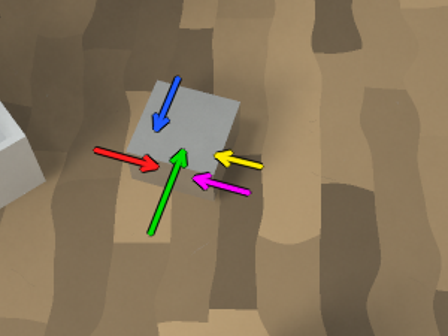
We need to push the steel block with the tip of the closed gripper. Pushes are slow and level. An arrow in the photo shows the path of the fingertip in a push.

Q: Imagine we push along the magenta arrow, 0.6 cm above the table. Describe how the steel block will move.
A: It slides, and turns clockwise by about 30° (seen from above).
